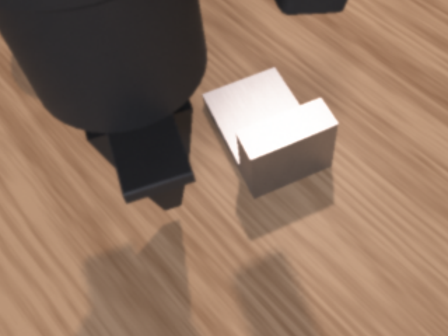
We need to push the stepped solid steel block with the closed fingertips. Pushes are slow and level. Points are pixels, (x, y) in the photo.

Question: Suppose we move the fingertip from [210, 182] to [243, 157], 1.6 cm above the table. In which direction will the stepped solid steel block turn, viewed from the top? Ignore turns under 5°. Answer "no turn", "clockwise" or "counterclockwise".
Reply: no turn

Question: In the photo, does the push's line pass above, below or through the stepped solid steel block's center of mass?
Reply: Through it

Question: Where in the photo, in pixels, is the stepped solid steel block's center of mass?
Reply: [274, 136]

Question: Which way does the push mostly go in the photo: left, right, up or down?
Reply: right
